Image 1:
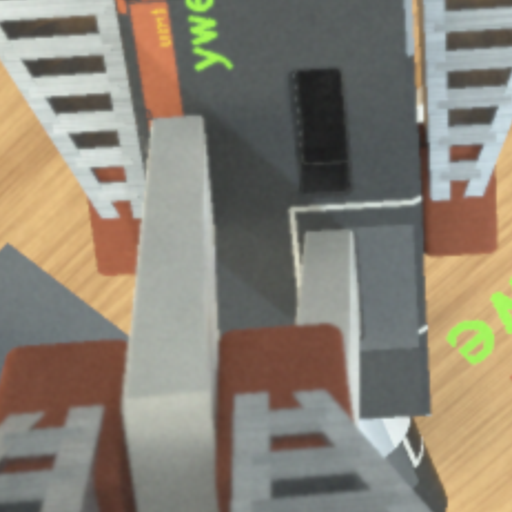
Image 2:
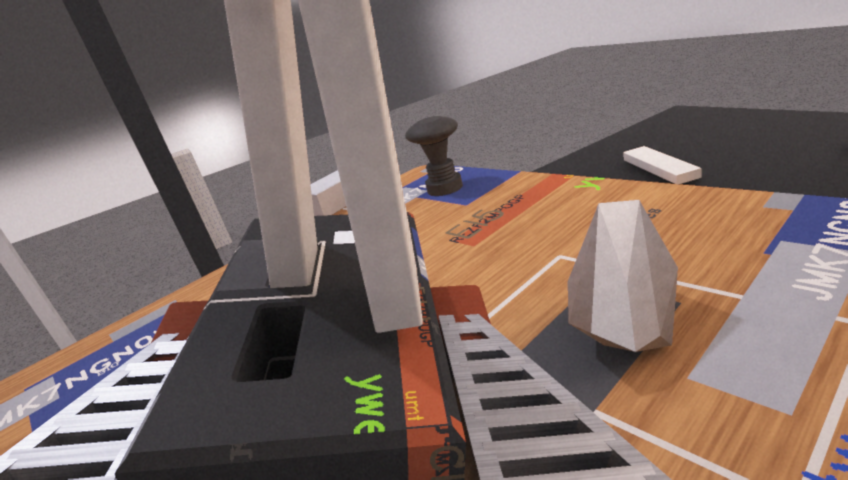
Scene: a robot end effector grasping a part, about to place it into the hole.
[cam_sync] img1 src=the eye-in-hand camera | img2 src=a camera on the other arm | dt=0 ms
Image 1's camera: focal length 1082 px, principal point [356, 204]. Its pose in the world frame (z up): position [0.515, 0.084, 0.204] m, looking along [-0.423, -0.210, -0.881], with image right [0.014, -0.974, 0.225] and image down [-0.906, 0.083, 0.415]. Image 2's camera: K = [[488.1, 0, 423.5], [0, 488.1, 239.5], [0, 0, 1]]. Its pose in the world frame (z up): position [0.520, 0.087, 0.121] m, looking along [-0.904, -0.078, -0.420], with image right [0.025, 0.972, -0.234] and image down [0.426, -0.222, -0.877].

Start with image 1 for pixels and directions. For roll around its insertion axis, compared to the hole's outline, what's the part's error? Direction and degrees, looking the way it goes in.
Clockwise 2°
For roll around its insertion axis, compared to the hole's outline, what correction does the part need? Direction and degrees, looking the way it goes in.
Counterclockwise 2°
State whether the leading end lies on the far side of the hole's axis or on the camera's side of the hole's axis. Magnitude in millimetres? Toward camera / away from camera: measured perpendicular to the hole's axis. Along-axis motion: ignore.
8.2 mm to the far side
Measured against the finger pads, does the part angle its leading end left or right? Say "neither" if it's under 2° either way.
Left
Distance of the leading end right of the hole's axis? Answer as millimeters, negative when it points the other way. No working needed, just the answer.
-14.0
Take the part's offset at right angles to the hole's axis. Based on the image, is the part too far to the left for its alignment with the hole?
Yes
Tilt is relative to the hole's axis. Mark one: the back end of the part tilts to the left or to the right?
right
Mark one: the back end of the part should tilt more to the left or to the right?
left
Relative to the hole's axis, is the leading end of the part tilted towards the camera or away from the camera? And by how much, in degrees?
3° away
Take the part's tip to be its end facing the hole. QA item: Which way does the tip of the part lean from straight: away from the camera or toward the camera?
The tip leans 3° away from the camera.
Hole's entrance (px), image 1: [319, 133]
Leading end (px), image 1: [183, 178]
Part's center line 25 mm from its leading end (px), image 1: [181, 279]
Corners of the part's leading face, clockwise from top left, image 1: [151, 118], [202, 115], [214, 234], [165, 238]
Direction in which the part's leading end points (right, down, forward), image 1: [-0.14, -0.40, 0.90]
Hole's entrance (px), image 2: [274, 336]
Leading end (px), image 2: [397, 295]
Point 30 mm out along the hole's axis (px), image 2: [233, 91]
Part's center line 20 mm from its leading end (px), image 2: [368, 150]
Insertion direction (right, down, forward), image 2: [0.00, 0.90, 0.43]
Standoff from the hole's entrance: 2.9 mm
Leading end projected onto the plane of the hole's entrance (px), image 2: [398, 314]
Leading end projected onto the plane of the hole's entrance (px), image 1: [187, 168]
